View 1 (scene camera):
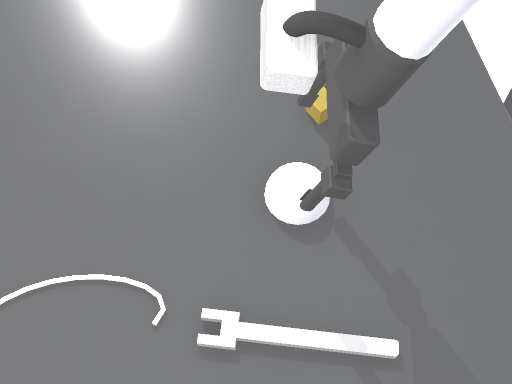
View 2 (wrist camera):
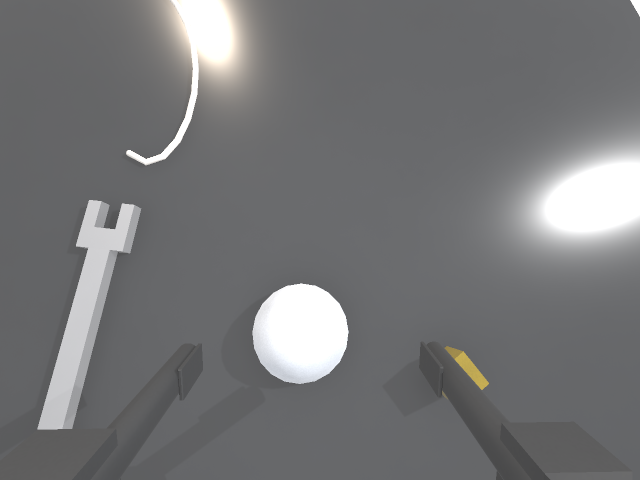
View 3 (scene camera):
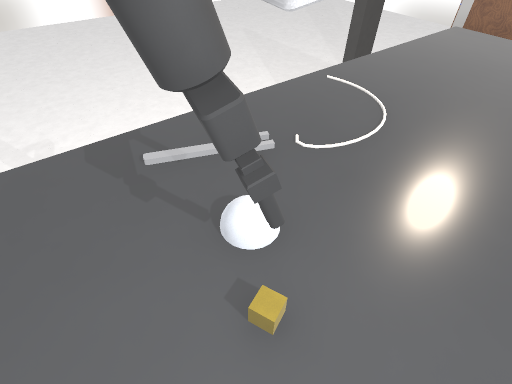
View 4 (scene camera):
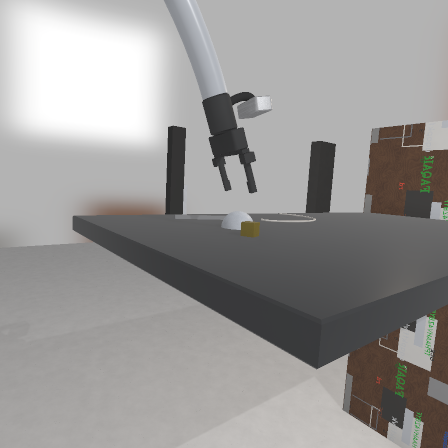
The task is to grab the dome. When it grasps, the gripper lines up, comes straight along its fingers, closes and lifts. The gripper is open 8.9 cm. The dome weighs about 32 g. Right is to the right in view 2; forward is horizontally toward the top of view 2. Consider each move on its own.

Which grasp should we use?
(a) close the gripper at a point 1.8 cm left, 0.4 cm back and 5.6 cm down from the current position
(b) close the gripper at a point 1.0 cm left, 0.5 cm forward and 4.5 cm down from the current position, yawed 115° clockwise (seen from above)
(a)
